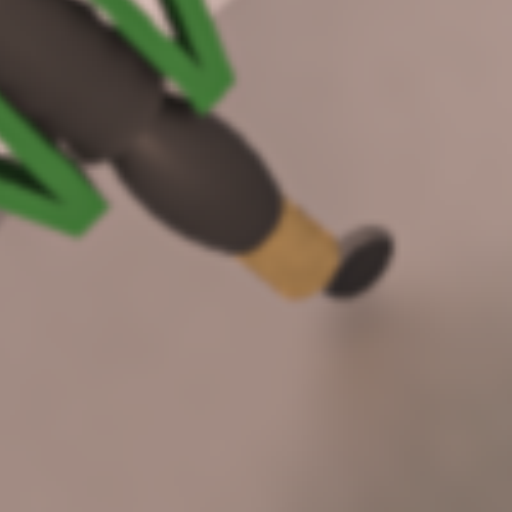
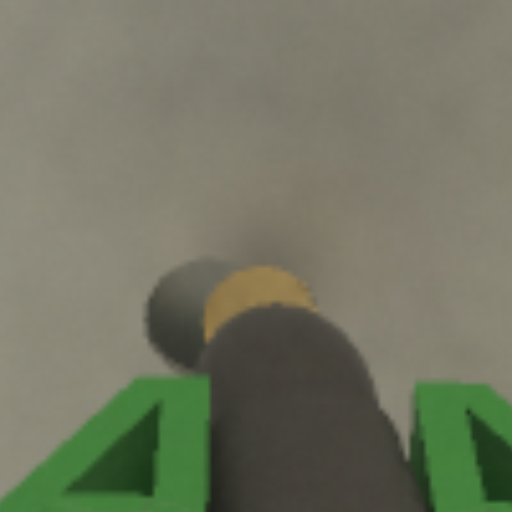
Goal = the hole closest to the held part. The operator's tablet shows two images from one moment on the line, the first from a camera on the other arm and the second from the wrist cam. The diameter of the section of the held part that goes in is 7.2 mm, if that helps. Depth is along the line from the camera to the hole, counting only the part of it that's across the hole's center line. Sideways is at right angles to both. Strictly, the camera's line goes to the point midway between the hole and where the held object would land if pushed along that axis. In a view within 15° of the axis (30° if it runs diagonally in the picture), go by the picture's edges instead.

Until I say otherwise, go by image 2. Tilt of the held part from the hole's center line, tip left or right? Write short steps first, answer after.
Tip at [260, 319]
20 mm back along its center line: [291, 436]
If it were straight, that would be at [263, 422]
The difference has a component of 28.9 px right
At about 18.01 px/mm, that's 28.9 / 18.01 = 1.6 mm
Its back end leans asin(1.6 / 20) = 5° that way, so its tip points left
Answer: Left
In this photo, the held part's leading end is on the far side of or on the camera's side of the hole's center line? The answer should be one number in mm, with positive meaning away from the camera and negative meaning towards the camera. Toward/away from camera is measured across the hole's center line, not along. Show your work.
Image 2: tip at [260, 319], hole at [208, 320]
Image 1: tip at [310, 267], hole at [356, 262]
Let g be the gap along the axis, d the offset away from image 2's camera, and s the offset to the right in image 2
s ≈ 3.3 mm
In image 2 it looks -0.2 mm out along the axis: 0.29 g + 0.96 d - 0.03 s = -0.2
In image 1 it looks 2.5 mm out along the axis: 0.78 g + 0.62 d = 2.5
Solving: g = 4.3 mm, d = -1.4 mm
Answer: -1.4
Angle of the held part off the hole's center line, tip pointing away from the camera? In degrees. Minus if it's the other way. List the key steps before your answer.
If it were straight, the held part would be seen about 17° from end-on
It's seen about 20° from end-on
Its back end leans 20 - 17 = 3° away from the camera, so its tip points towards the camera
Answer: -3
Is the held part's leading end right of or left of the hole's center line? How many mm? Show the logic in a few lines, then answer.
Tip at [260, 319], hole at [208, 320]
Gap along the axis ≈ 4.3 mm
Pushed straight in, it lands at [259, 300]
Its miss has a component of 51.3 px right
Scale that way ≈ 15.47 px/mm
Offset = 51.3 / 15.47 = 3.3 mm
Answer: 3.3 mm right
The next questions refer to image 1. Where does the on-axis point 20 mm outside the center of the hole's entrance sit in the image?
[227, 132]
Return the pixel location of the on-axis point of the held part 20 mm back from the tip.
[161, 146]
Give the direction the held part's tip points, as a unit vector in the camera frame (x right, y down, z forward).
[0.69, 0.60, 0.40]
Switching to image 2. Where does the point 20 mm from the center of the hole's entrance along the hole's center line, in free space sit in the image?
[204, 420]
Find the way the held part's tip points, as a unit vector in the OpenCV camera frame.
[-0.10, -0.38, 0.92]
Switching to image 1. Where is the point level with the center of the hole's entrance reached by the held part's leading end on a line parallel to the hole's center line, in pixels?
[337, 294]
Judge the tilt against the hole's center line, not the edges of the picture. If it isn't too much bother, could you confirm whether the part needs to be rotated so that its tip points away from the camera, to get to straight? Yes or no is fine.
Yes
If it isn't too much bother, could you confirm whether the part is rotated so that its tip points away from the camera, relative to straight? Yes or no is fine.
No
